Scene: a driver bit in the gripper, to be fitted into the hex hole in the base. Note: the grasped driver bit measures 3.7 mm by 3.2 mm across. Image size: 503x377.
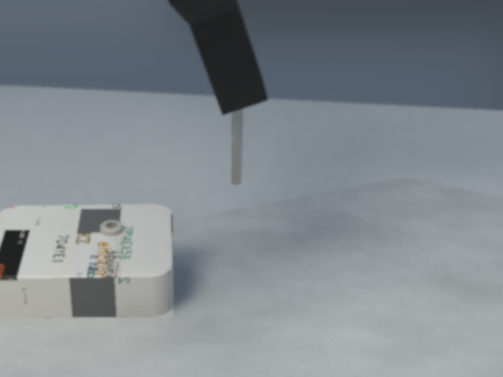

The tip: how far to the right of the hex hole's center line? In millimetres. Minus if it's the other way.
+41
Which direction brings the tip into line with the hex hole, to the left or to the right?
left
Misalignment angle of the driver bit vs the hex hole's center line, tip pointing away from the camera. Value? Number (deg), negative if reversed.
0
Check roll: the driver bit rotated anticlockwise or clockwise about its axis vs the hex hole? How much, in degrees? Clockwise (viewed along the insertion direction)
Hard to tell from this view: probably between 25 degrees clockwise and 20 degrees anticlockwise. I'd look again from closer, or from another side.
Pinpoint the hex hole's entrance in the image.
(111, 225)
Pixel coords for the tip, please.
(236, 182)
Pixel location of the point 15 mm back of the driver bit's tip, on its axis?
(237, 140)
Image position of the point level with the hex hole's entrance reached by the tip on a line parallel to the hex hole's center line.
(235, 222)
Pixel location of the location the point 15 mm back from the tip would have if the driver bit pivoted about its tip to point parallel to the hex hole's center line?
(237, 140)
